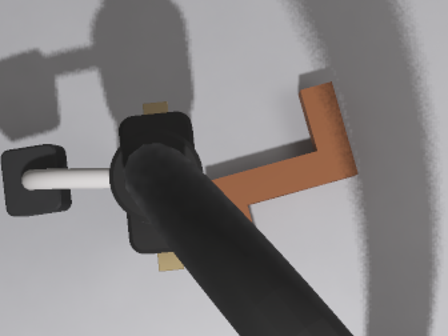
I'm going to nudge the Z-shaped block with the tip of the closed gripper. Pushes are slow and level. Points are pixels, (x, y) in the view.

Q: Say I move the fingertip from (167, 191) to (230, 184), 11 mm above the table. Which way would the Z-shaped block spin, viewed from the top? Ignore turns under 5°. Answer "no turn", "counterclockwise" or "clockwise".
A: no turn
